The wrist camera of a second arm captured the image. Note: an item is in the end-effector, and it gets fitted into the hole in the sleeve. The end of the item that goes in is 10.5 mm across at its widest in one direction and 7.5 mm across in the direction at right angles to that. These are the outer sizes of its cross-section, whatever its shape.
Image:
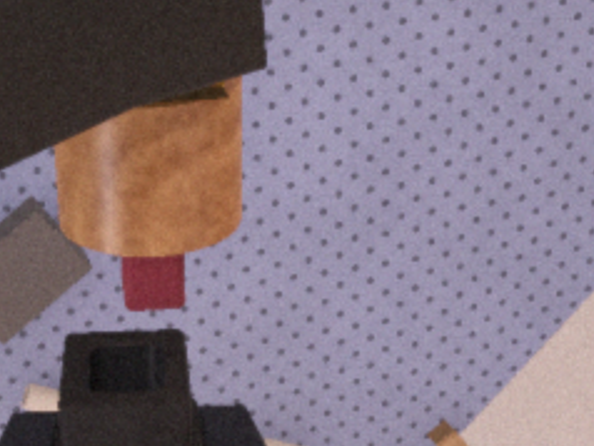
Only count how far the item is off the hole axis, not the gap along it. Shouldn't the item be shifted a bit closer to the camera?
Yes

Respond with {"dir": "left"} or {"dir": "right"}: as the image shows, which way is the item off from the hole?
{"dir": "right"}

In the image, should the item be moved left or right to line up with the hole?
Left
